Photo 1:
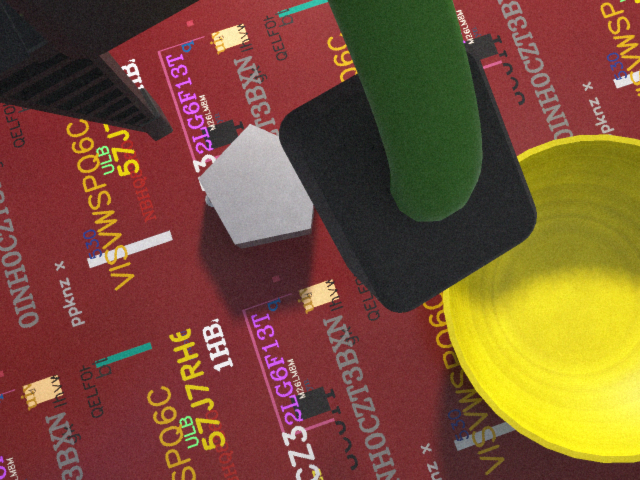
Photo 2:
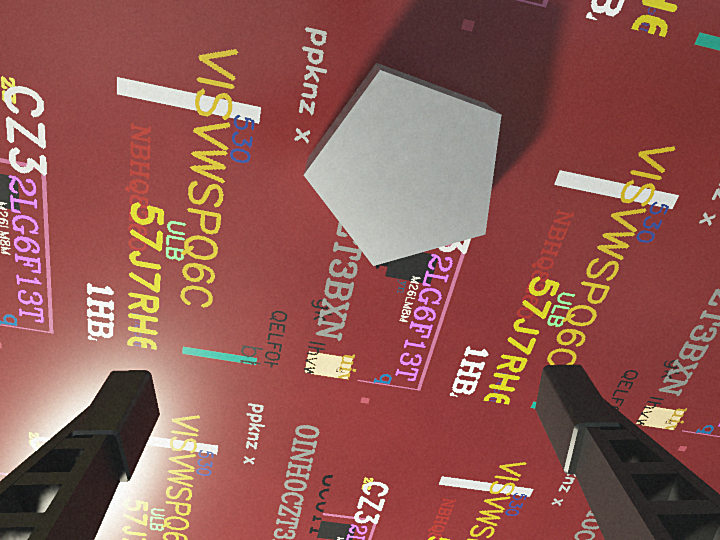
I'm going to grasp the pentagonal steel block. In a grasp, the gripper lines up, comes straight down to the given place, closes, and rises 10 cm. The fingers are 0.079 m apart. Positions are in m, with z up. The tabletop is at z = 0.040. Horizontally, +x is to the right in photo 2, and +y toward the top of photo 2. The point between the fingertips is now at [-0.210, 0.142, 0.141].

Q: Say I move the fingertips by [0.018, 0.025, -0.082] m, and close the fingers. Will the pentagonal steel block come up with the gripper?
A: Yes.

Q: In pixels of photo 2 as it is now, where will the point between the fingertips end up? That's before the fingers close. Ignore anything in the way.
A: [402, 166]

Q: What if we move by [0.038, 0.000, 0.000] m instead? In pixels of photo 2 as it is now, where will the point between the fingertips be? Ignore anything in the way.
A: [528, 387]

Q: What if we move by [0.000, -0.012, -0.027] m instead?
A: [348, 360]

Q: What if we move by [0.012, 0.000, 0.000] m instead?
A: [406, 389]

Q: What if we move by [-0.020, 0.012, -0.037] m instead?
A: [269, 261]
